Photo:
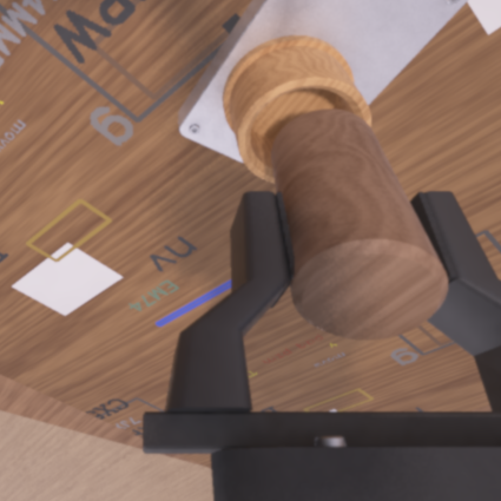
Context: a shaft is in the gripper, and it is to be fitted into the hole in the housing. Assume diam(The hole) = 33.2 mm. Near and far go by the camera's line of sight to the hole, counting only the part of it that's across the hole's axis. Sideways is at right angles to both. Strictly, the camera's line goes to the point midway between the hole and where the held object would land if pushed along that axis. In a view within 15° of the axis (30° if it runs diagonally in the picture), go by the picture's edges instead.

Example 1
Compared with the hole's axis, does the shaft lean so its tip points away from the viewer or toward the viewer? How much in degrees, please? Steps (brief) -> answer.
If it were straight, the shaft would be seen about 40° from end-on
It's seen about 34° from end-on
Its tail end leans 40 - 34 = 6° toward the viewer, so its tip points away from the viewer
Answer: Away, 6°
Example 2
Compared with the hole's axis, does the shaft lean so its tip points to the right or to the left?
Right
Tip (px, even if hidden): [321, 149]
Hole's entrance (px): [303, 136]
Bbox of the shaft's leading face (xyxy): [277, 111, 367, 183]
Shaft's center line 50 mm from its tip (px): [359, 270]
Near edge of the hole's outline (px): [285, 97]
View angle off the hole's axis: 38°
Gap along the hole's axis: 7.5 mm
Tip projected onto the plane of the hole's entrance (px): [315, 135]
